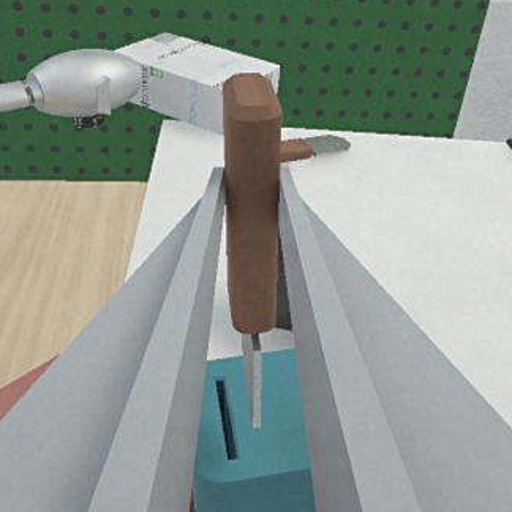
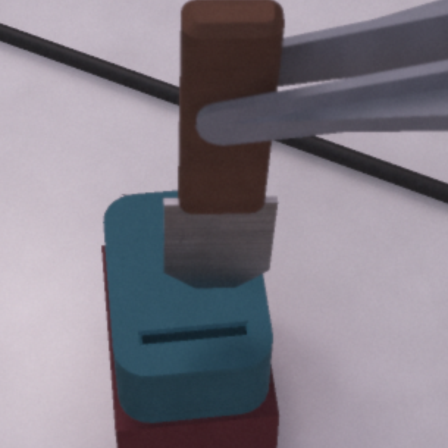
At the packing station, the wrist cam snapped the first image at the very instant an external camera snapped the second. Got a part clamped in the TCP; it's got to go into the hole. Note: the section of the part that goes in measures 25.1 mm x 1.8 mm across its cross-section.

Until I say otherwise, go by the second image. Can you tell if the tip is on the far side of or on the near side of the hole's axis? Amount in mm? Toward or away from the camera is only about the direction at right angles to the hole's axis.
7 mm to the far side
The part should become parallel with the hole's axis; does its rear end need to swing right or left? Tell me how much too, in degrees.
1° left
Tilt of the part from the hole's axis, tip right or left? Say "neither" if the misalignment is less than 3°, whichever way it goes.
neither
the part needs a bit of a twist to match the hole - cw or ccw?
ccw
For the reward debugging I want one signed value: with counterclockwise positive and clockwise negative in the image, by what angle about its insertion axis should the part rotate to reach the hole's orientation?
3°
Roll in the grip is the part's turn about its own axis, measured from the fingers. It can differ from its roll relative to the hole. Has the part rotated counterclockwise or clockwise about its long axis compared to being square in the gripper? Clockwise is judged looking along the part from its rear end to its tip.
counterclockwise
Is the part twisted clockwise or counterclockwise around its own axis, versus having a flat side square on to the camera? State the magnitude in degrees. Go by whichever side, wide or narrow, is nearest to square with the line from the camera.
6° counterclockwise
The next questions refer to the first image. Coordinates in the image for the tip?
[250, 403]
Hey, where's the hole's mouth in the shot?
[225, 415]
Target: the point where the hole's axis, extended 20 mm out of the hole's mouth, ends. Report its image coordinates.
[224, 366]
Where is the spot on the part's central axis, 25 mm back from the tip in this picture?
[250, 338]
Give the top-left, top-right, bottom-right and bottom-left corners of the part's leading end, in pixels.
[246, 388], [249, 388], [254, 420], [251, 420]
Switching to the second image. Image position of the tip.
[215, 286]
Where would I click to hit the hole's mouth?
[194, 333]
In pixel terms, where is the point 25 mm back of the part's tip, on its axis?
[219, 227]
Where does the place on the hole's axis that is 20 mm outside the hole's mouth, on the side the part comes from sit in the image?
[194, 289]
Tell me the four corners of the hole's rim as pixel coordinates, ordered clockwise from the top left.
[141, 333], [245, 324], [247, 333], [142, 342]
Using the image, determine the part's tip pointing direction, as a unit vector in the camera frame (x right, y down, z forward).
[-0.04, 0.57, 0.82]
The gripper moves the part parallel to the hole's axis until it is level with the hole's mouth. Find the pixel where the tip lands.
[215, 310]
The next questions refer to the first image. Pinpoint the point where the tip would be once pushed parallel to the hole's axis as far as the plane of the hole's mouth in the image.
[250, 430]
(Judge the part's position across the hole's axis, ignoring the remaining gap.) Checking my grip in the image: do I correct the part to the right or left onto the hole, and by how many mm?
Left, 7 mm
